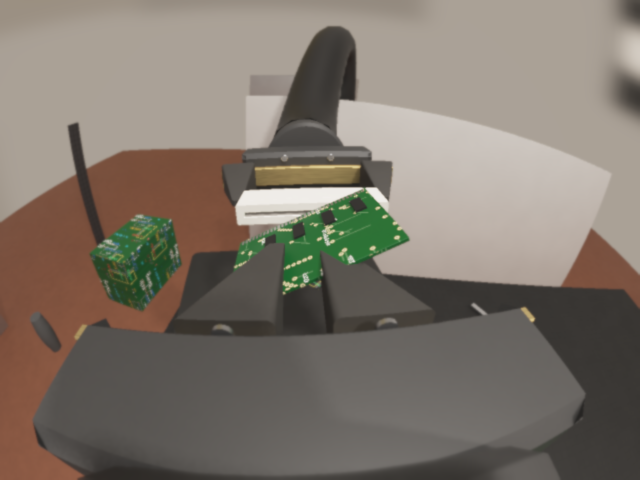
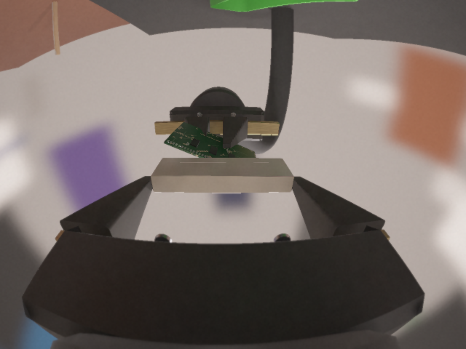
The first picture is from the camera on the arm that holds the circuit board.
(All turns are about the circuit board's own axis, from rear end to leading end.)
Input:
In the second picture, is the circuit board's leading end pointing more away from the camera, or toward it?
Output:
Toward
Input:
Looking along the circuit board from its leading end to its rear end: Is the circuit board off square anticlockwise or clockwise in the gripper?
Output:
Clockwise
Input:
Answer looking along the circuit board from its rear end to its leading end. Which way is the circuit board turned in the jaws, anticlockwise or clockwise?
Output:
Anticlockwise
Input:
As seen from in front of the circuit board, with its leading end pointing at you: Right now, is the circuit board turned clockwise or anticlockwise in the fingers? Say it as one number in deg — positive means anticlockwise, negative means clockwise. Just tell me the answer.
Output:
-23
